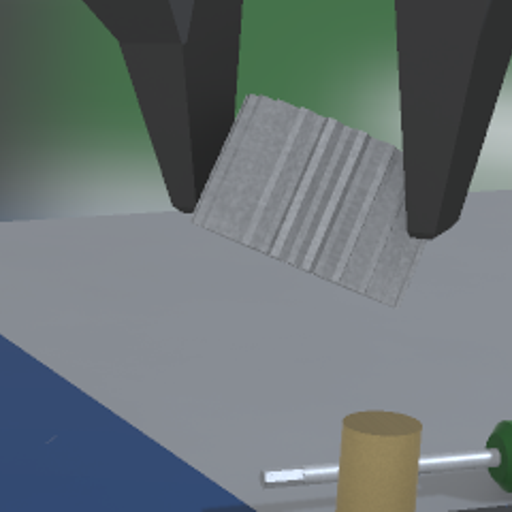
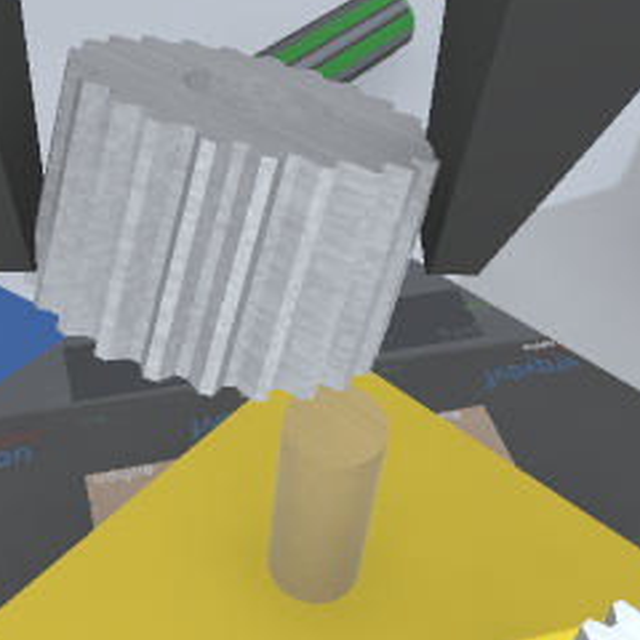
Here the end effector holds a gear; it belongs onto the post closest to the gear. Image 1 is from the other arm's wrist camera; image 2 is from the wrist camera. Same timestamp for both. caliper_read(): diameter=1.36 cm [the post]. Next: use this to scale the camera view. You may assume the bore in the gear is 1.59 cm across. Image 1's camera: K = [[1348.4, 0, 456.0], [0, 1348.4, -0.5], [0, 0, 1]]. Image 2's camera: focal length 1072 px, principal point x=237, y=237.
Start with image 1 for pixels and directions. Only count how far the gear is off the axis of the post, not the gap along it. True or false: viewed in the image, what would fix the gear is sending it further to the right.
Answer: True
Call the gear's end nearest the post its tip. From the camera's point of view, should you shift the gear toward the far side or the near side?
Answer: The near side
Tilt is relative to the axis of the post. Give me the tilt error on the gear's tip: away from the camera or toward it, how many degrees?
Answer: Toward the camera, 12°
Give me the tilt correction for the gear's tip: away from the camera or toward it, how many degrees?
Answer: Away from the camera, 12°
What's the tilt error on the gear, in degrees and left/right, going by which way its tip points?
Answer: 19° left
